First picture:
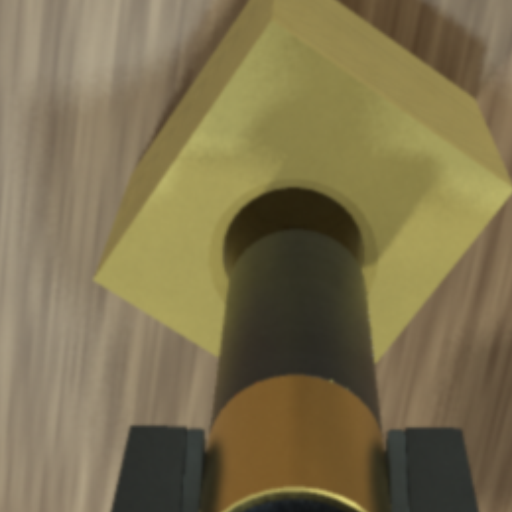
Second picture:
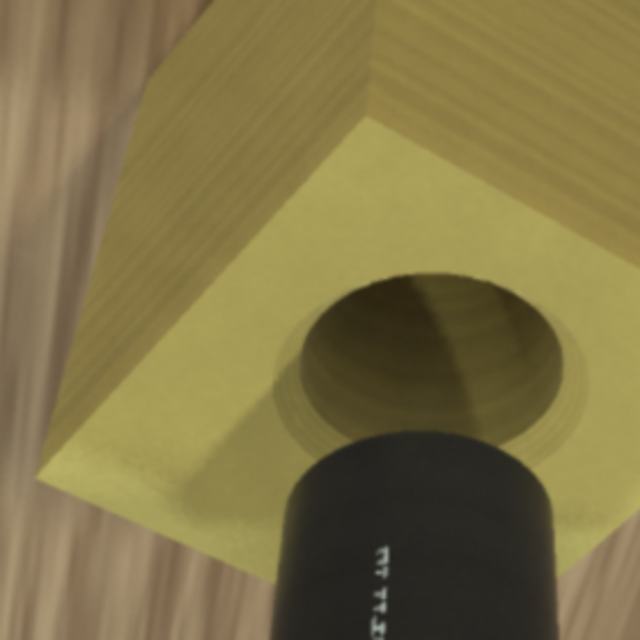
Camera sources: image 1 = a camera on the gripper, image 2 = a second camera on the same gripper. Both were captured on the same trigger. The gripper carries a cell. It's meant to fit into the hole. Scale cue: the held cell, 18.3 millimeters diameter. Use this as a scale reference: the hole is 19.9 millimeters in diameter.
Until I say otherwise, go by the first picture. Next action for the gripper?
It's lined up and straight, so guide it straight in.
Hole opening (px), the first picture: (293, 259)
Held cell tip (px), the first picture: (297, 293)
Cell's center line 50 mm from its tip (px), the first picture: (295, 491)
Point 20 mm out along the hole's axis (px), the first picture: (292, 318)
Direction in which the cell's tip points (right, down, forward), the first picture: [-0.01, -0.41, 0.91]
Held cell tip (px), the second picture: (419, 518)
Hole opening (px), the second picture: (431, 388)
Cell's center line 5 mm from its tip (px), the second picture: (416, 585)
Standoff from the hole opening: 11.3 mm
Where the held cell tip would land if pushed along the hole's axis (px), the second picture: (424, 384)
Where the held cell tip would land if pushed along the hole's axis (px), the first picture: (297, 262)
